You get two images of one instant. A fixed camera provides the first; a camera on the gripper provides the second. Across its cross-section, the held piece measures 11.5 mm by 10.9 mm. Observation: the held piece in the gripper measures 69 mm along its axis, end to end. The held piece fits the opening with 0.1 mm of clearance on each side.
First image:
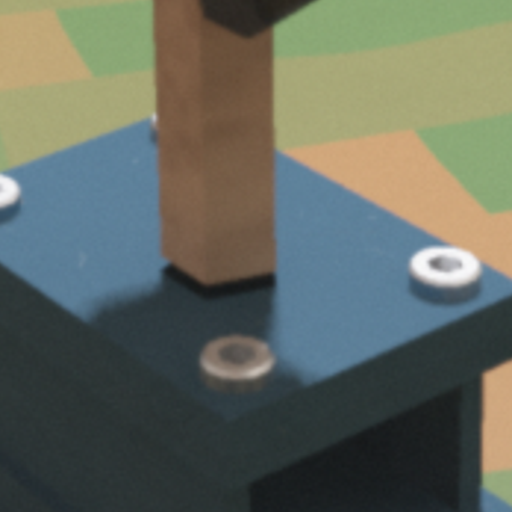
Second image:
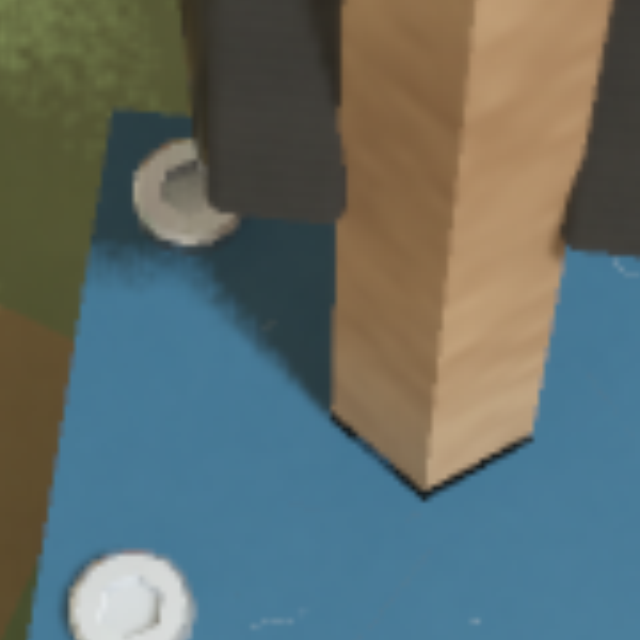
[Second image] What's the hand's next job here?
It's lined up and straight, so push it straight in.
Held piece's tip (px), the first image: (223, 254)
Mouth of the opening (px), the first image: (223, 268)
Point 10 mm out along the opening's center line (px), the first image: (220, 177)
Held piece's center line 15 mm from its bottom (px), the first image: (220, 115)
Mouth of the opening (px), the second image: (434, 399)
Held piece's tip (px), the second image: (435, 391)
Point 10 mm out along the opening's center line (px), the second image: (441, 337)
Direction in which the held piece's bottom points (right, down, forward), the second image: [-0.11, 0.42, 0.90]
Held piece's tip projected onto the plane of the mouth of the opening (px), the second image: (434, 400)
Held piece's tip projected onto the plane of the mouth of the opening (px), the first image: (223, 268)
